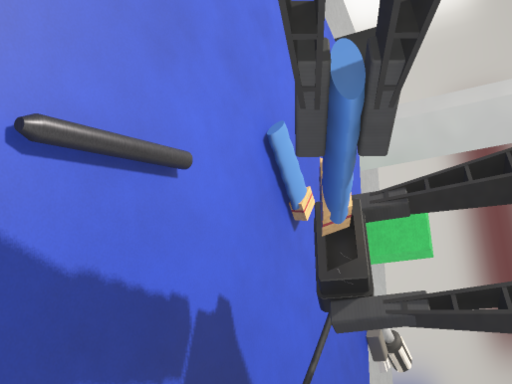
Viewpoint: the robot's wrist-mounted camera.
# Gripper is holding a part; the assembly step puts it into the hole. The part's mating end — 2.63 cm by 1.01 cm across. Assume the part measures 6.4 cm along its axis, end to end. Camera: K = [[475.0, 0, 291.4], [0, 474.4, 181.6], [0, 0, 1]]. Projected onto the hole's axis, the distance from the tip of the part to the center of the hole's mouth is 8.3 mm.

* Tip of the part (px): [333, 207]
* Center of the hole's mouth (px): [340, 236]
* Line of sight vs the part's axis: 36 deg
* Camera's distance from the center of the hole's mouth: 18.1 cm
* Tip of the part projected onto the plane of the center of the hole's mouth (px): [335, 220]
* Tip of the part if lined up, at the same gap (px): [338, 224]
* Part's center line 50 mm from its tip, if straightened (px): [321, 108]
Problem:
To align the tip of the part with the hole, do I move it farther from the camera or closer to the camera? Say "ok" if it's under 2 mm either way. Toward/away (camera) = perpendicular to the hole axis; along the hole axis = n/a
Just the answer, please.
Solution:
Closer
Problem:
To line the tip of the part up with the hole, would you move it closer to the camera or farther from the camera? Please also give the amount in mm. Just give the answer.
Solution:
Closer, 7.7 mm
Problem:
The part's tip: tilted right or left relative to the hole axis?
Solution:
Left
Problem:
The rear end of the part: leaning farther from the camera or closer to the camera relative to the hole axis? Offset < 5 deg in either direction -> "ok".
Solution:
ok
